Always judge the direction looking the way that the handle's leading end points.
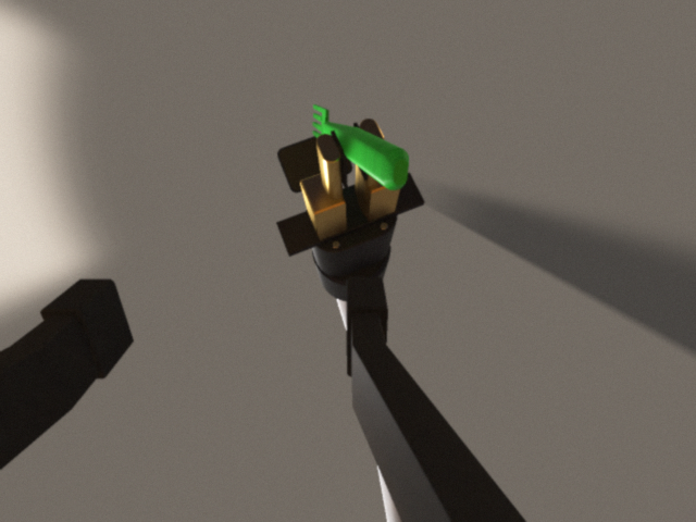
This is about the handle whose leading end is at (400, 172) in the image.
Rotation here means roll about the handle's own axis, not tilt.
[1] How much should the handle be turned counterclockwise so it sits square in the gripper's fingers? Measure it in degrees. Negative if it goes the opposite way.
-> -20
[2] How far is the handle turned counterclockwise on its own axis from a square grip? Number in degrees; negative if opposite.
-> 20
